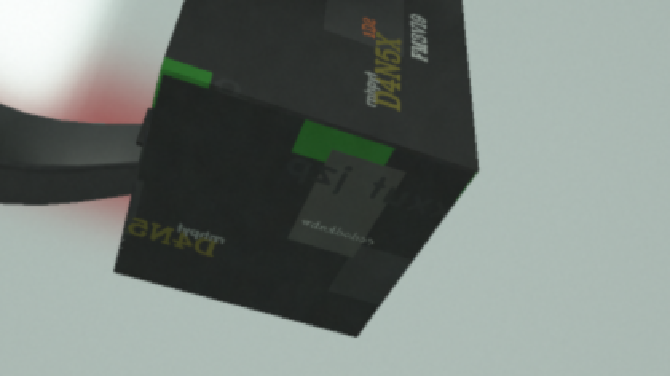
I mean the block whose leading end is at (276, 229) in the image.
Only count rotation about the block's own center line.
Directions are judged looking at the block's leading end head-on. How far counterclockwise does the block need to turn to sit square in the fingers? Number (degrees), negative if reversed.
5.4
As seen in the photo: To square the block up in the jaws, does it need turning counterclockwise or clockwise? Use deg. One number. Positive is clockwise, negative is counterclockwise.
-5.4
